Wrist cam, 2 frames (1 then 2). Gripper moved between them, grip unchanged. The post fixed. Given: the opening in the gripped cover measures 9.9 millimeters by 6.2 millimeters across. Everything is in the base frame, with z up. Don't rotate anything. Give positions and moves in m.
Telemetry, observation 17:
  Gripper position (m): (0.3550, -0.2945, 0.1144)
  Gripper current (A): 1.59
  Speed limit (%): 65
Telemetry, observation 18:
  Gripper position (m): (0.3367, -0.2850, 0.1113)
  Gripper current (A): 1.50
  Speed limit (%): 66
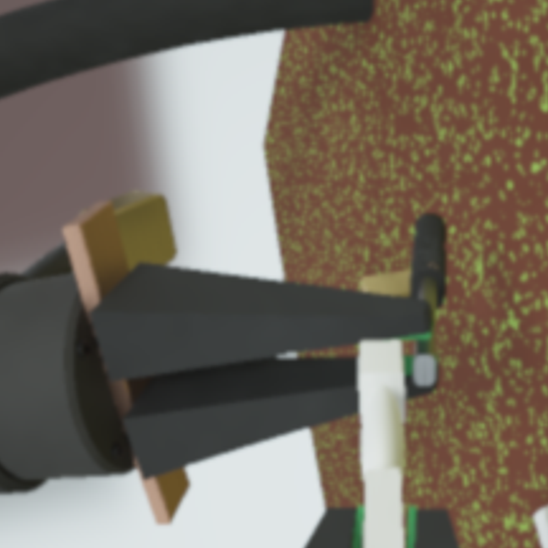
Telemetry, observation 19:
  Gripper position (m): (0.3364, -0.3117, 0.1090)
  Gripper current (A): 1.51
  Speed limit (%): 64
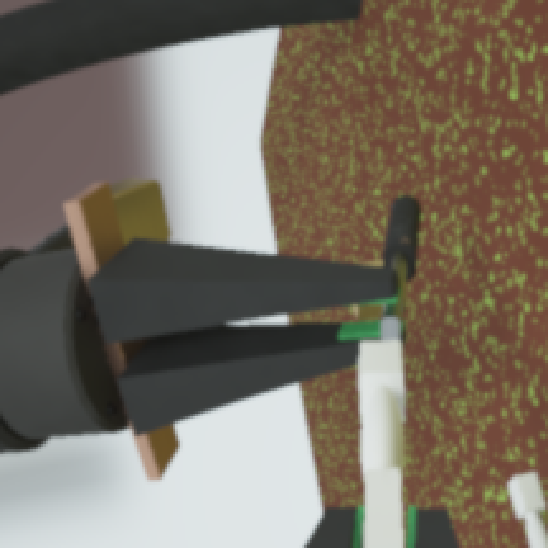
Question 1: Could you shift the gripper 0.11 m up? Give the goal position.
(0.3364, -0.3117, 0.2190)
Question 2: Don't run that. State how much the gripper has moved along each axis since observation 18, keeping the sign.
(-0.0003, -0.0267, -0.0023)
